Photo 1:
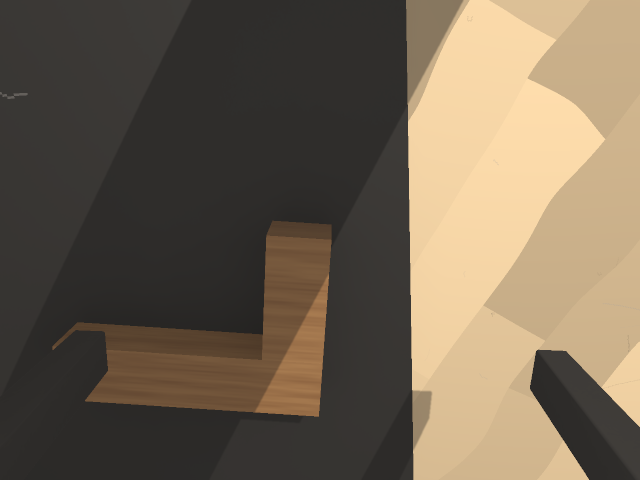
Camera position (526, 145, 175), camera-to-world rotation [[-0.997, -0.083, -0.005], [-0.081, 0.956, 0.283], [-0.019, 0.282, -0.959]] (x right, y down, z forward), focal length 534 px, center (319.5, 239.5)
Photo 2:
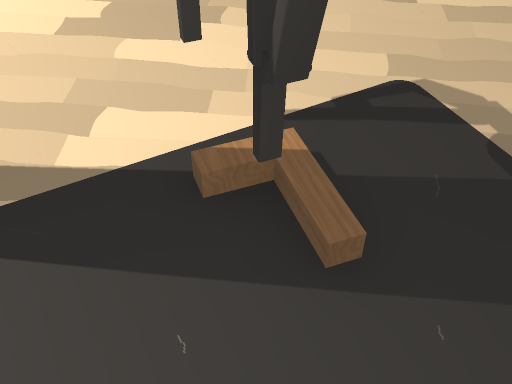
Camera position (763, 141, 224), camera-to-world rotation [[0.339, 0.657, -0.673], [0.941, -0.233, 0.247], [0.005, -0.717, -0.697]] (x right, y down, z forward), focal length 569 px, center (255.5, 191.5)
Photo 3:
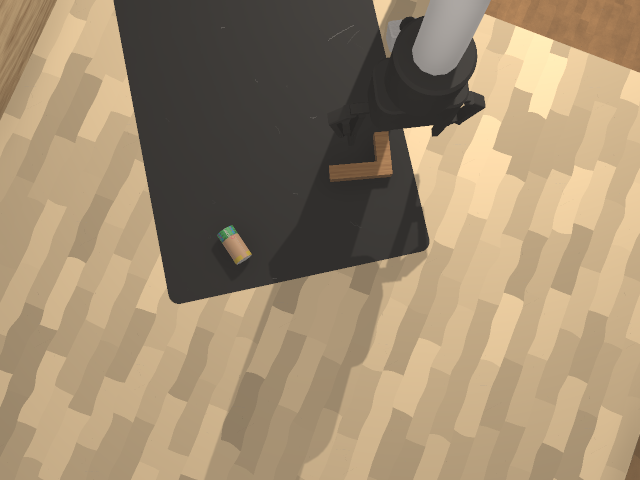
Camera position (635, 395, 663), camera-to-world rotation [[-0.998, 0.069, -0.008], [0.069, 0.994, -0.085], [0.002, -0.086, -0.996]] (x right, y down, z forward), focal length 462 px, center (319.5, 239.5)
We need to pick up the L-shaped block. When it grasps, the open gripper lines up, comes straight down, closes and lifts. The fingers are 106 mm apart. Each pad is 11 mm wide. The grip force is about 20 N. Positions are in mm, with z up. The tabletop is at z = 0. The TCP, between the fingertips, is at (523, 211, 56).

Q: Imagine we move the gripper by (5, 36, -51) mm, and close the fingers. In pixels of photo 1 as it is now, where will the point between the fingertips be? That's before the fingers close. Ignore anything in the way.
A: (300, 377)

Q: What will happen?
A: A finger hits the L-shaped block on the way in.
